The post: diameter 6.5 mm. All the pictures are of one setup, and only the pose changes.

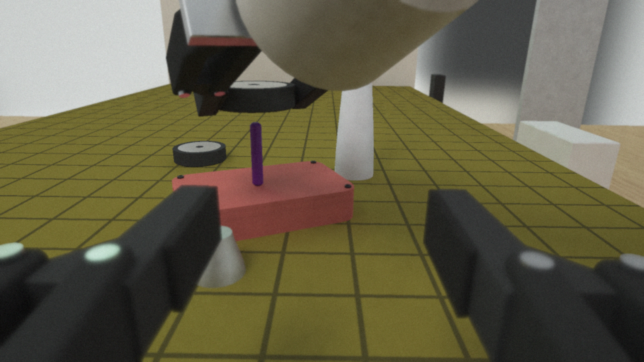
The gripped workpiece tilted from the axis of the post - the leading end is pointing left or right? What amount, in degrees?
0.0 degrees

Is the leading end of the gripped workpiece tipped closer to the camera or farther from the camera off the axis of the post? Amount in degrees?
0.0 degrees
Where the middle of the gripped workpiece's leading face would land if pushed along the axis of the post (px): (255, 122)

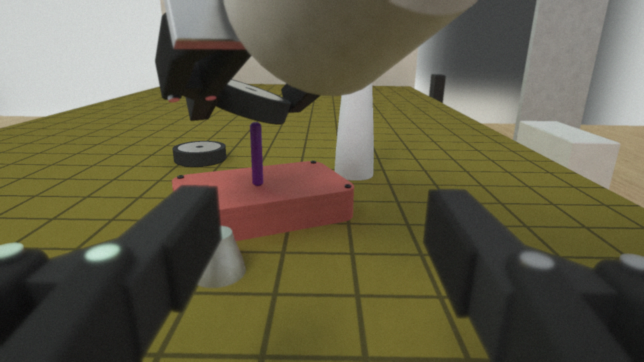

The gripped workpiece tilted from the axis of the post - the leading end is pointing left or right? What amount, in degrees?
Left, 18.9 degrees

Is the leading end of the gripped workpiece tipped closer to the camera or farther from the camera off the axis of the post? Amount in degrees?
Closer, 0.2 degrees
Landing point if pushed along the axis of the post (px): (245, 124)

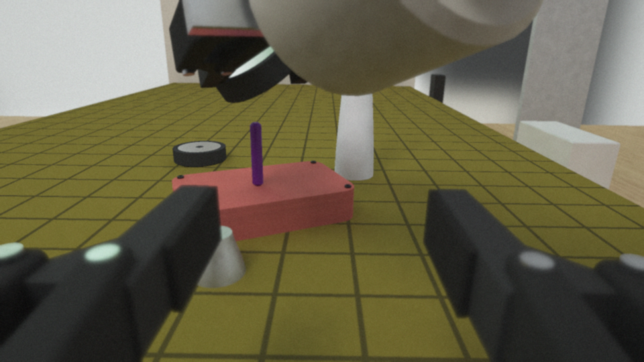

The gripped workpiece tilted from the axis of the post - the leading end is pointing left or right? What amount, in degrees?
Right, 29.7 degrees

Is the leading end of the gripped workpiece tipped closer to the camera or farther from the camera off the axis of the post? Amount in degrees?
Farther, 15.0 degrees
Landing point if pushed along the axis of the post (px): (263, 126)

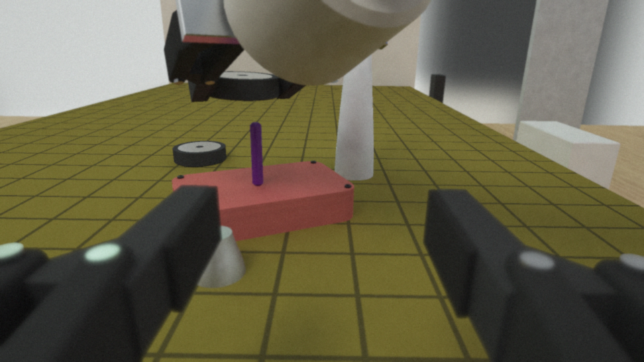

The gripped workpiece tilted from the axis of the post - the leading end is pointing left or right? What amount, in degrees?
Left, 2.2 degrees

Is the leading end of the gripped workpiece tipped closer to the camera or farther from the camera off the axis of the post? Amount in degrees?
Farther, 1.8 degrees
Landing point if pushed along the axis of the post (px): (243, 113)
